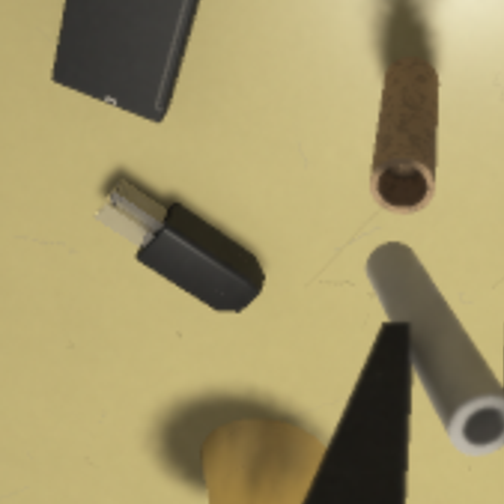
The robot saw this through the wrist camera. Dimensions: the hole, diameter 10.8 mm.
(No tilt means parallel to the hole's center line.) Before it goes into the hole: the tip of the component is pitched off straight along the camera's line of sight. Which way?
Away from the lens

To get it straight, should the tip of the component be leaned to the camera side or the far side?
Lean it 15° to the camera side.

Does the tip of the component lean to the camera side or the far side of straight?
It leans to the far side, by 15°.

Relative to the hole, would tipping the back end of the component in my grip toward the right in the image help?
No

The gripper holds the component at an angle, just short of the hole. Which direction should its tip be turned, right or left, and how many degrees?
Right, 16 degrees
